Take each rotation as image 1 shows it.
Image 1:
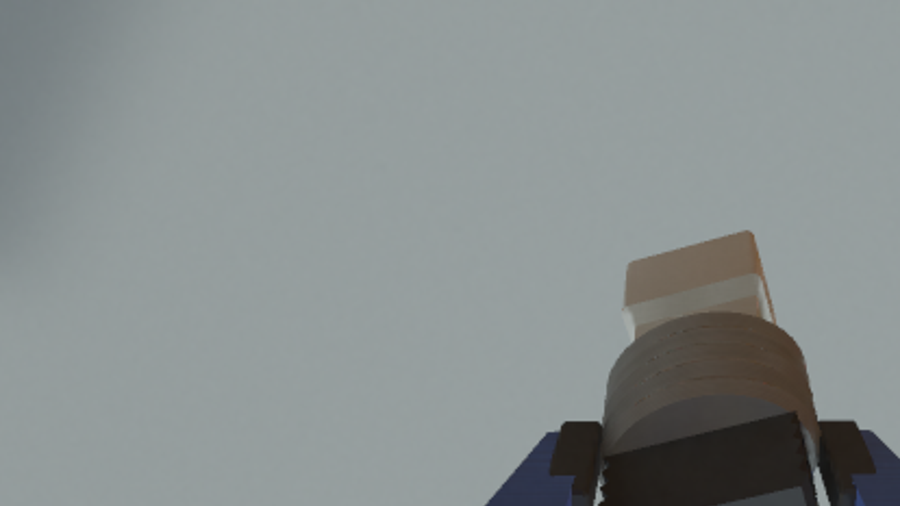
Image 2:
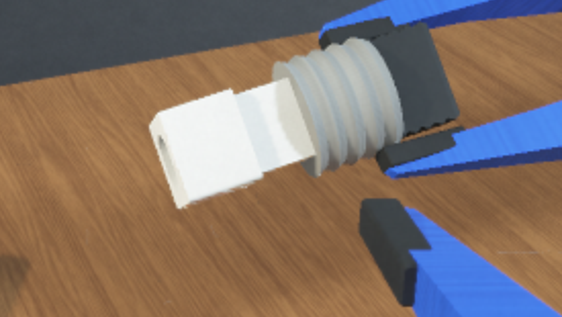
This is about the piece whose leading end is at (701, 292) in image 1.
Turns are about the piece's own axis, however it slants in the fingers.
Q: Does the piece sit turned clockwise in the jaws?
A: no

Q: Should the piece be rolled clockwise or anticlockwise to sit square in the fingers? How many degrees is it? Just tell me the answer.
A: clockwise, 15°
